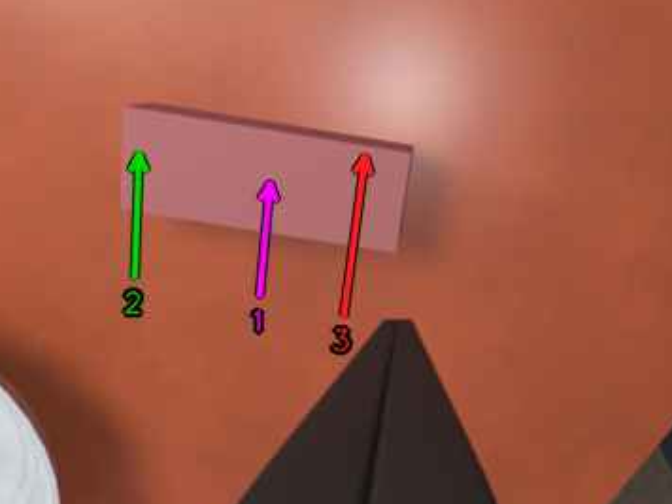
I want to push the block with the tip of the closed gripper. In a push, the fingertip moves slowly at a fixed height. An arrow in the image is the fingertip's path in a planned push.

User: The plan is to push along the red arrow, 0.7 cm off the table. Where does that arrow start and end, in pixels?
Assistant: From (343, 315) to (365, 156)

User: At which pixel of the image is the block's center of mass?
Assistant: (271, 176)

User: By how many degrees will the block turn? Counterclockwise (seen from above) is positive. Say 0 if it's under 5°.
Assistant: 30
